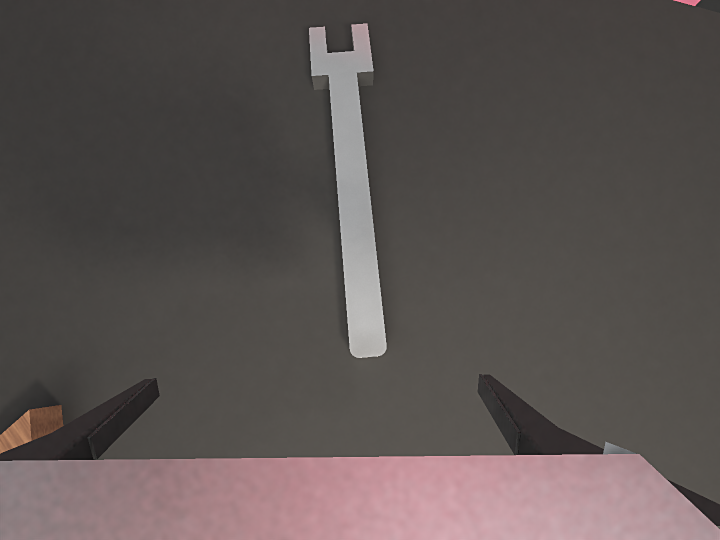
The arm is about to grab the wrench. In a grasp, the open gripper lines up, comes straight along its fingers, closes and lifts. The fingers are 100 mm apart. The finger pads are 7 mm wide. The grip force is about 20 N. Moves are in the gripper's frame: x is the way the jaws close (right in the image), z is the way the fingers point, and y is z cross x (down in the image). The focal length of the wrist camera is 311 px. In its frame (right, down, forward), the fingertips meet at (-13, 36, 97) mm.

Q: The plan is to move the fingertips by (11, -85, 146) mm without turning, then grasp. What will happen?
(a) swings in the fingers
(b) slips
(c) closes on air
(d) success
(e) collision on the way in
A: d

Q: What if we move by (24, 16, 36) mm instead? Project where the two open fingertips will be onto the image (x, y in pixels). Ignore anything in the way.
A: (270, 369) and (499, 367)

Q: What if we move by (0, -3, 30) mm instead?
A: (203, 336) and (451, 333)

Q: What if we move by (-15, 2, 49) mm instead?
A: (193, 327) and (407, 324)
